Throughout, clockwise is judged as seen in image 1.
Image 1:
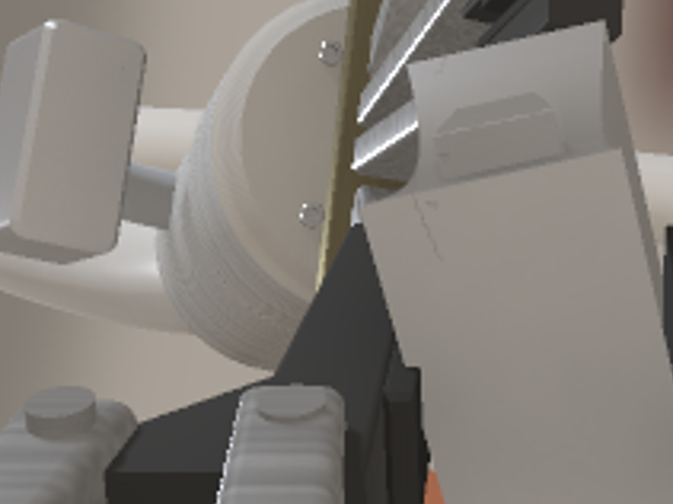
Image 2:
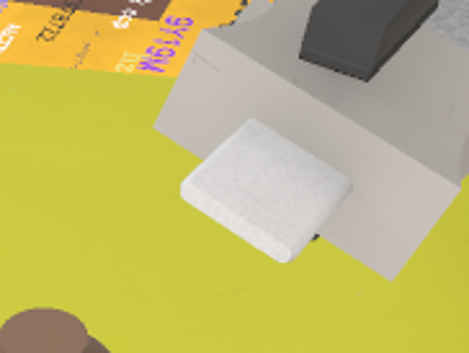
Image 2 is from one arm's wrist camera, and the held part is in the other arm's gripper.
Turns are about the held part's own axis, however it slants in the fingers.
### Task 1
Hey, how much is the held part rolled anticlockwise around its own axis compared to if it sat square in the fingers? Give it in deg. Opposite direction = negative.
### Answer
13
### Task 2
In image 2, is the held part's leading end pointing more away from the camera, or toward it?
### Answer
Toward
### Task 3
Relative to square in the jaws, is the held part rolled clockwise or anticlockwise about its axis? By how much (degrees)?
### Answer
13° anticlockwise
